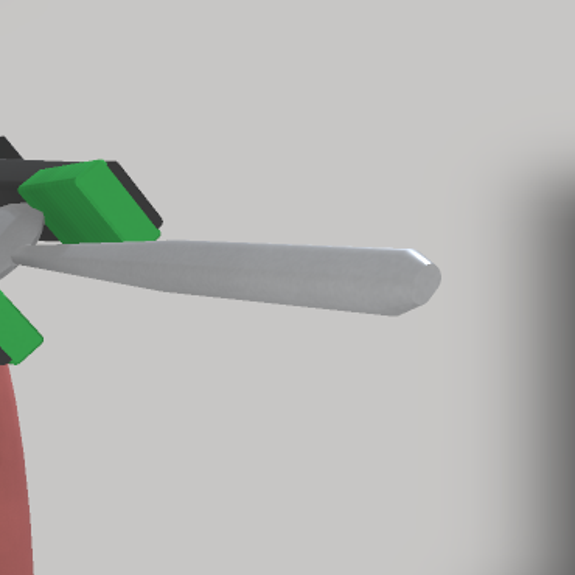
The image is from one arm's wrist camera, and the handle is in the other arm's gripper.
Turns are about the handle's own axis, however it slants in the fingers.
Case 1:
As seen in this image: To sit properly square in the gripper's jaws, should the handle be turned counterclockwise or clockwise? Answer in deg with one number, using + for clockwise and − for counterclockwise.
6

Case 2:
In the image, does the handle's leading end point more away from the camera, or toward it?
Toward

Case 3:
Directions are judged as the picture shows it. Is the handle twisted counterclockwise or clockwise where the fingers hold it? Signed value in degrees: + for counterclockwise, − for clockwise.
6
